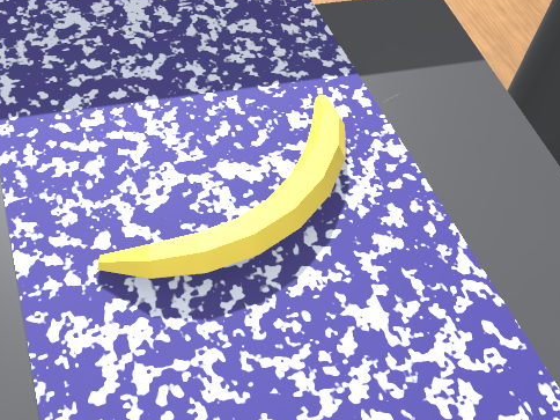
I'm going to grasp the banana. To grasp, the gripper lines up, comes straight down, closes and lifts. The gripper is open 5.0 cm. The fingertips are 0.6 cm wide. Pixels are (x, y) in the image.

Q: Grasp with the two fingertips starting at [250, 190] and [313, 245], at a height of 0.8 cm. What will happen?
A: It's held firmly, and lifts cleanly.
